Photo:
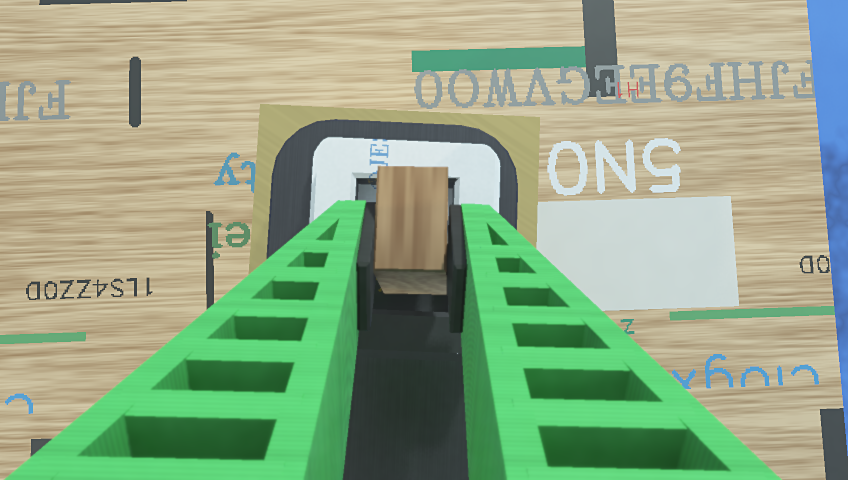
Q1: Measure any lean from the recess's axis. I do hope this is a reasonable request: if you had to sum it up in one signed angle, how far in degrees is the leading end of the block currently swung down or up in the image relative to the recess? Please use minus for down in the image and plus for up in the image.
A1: -8°

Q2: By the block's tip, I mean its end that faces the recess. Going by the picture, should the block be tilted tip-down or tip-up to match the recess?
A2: tip-up

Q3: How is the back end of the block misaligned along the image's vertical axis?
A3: Tilted up

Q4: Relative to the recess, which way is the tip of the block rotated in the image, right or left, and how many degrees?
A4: Right, 3 degrees

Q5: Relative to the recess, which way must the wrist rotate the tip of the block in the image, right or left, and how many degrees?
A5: Left, 3 degrees

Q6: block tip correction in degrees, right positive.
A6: -3

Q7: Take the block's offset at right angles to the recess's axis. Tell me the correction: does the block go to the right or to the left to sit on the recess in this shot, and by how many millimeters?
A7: To the left, 2.6 millimeters

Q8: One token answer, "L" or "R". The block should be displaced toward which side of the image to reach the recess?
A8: L

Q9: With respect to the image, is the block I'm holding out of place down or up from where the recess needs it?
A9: down
